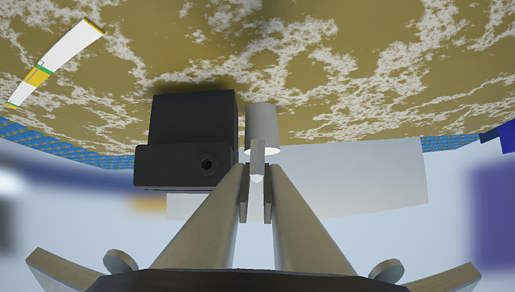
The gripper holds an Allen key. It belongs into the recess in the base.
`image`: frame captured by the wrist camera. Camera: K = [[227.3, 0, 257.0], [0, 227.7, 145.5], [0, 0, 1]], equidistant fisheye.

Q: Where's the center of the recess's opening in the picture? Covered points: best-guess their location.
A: (206, 164)
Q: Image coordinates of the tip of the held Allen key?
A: (256, 176)
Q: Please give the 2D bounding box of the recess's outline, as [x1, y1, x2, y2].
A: [201, 158, 211, 169]
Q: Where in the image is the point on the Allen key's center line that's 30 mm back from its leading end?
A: (257, 168)
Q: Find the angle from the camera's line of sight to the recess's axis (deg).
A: 15.7°
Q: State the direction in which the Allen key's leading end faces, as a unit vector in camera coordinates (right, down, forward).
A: [-0.01, 0.26, 0.97]
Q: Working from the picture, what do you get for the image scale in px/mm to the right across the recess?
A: 1.5
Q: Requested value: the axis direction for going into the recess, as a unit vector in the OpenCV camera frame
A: [-0.01, 0.25, 0.97]
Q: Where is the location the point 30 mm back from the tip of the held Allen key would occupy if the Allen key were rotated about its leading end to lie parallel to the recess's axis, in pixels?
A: (256, 169)
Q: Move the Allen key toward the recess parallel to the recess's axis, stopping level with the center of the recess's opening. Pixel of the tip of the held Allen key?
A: (256, 178)
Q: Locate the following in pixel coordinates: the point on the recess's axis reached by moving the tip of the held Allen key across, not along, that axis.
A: (202, 161)
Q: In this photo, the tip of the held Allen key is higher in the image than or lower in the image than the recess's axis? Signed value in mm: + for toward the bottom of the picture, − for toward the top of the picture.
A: 9.0
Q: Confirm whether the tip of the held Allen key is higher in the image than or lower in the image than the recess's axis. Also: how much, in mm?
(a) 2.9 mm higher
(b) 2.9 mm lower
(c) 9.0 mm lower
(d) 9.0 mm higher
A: c
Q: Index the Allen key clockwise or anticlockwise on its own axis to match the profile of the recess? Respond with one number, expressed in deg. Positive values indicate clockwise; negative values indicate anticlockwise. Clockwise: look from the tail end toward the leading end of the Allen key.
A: -3.8
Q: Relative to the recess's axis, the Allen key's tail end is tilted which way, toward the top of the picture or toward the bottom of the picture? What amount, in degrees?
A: Up, 0.7°
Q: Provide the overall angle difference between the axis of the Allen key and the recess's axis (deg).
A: 0.7°
